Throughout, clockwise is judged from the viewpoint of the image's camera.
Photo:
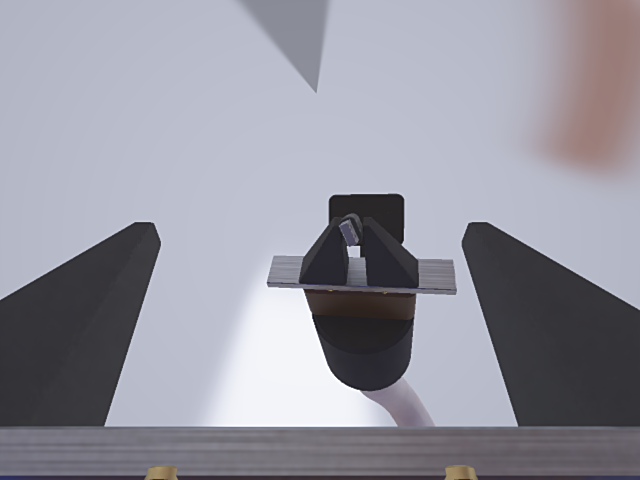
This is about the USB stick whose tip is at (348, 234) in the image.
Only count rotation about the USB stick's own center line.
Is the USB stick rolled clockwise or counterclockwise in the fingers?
Counterclockwise

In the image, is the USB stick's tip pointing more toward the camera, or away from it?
Toward

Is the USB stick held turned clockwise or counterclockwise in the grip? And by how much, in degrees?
Counterclockwise, 24°
